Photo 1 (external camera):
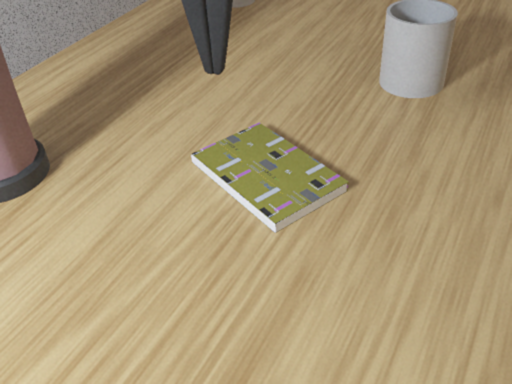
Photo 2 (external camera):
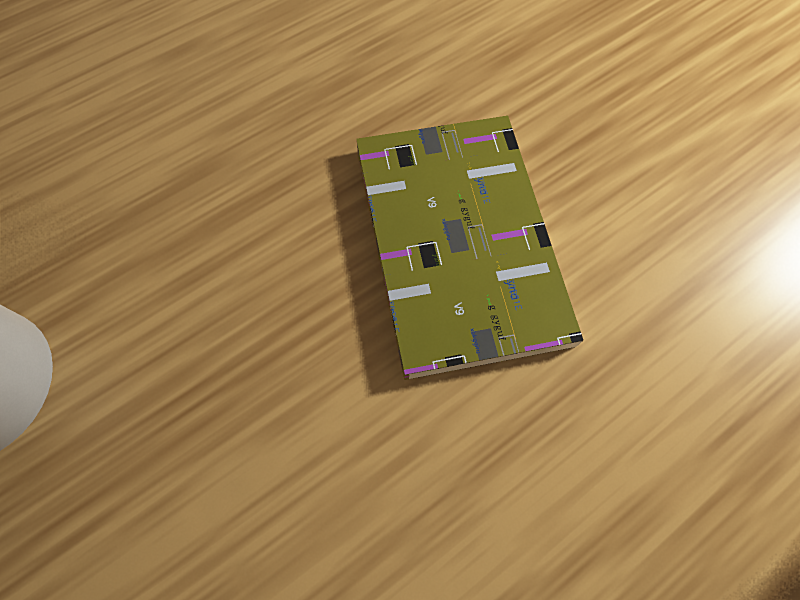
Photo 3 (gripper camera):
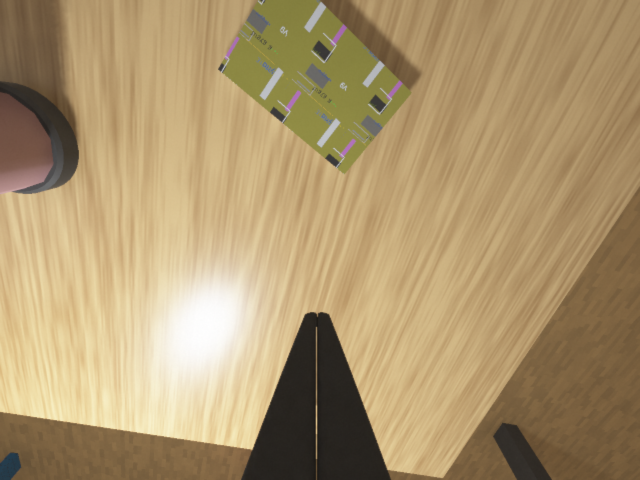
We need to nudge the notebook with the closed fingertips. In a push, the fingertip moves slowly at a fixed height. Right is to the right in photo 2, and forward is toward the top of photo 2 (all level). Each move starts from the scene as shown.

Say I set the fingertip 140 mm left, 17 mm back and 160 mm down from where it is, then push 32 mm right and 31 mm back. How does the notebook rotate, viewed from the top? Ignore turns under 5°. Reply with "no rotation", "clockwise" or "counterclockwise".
no rotation

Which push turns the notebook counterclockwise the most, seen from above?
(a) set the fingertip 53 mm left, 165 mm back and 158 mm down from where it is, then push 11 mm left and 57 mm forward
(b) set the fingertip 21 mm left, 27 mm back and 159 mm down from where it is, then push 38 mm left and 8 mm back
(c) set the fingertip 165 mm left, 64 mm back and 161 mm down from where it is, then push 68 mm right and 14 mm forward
(b)

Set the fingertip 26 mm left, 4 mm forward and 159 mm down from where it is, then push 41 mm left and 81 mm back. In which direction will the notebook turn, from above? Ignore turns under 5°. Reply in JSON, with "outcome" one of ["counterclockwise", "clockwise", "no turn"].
{"outcome": "counterclockwise"}

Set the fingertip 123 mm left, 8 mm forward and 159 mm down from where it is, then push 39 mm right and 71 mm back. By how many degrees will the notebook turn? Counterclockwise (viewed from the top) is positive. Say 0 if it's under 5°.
0

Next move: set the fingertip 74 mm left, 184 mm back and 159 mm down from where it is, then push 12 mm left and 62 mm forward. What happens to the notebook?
It slides, and turns clockwise by about 10° (seen from above).

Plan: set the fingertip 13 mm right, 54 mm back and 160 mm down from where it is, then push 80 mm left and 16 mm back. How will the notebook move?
It slides, and turns counterclockwise by about 20° (seen from above).
